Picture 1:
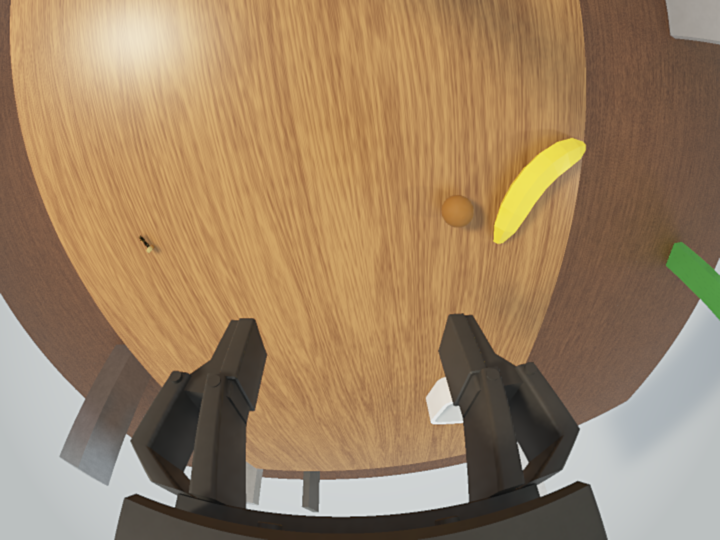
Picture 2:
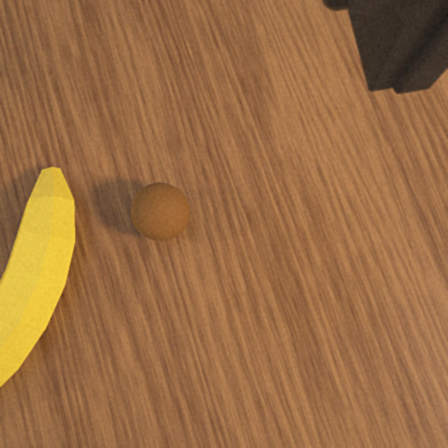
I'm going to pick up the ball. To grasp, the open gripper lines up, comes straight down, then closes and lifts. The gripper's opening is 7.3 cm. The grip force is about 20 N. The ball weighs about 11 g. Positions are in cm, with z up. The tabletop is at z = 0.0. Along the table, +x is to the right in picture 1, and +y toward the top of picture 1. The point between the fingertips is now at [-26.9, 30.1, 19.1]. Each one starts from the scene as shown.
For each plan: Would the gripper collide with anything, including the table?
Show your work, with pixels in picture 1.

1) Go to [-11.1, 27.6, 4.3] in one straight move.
Path of the gripper's tip: [352, 338] to [511, 230]
Height above the table: 19.1 cm to 4.3 cm
Nothing is in the way.
Answer: No

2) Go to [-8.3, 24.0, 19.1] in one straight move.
Path of the gripper's tip: [352, 338] to [604, 368]
Height above the table: 19.1 cm to 19.1 cm
Nothing is in the way.
Answer: No
